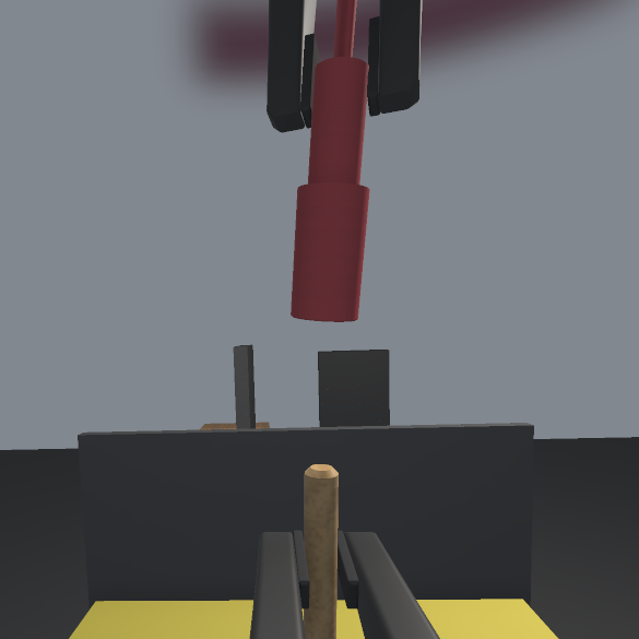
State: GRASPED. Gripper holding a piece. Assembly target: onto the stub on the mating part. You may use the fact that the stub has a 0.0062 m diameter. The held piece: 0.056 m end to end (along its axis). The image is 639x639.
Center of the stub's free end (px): (321, 467)
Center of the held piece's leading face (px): (323, 317)
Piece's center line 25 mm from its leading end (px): (333, 180)
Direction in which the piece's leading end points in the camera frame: [-0.04, 0.97, 0.23]
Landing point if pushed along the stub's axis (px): (322, 454)
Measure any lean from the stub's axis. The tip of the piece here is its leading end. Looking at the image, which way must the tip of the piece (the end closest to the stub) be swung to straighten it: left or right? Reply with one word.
right
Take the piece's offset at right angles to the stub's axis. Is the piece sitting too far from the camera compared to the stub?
Yes
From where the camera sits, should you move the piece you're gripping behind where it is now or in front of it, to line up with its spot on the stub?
In front
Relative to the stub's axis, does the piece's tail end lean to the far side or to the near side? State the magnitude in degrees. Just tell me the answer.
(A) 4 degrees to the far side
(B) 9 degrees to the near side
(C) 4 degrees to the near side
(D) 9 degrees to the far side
B
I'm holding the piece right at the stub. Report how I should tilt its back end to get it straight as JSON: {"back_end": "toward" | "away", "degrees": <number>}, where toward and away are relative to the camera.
{"back_end": "away", "degrees": 9}
